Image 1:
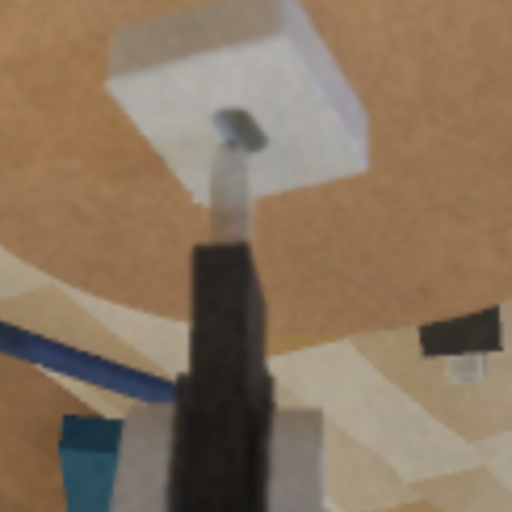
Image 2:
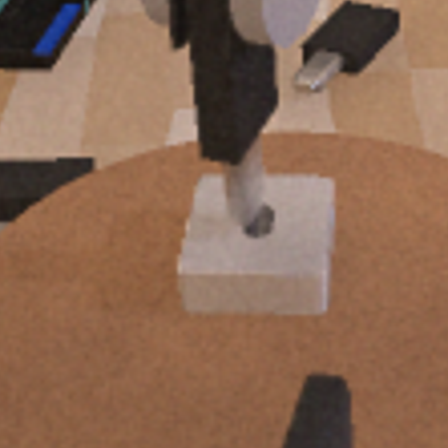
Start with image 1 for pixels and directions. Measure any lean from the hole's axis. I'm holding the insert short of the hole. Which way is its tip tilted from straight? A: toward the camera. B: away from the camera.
A
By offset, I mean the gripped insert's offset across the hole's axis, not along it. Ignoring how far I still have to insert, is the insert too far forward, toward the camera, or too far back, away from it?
It's too far back.
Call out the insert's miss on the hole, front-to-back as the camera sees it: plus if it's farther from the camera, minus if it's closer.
+1.4 mm
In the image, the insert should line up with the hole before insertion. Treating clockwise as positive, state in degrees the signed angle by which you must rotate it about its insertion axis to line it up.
-17°
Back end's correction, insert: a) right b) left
b
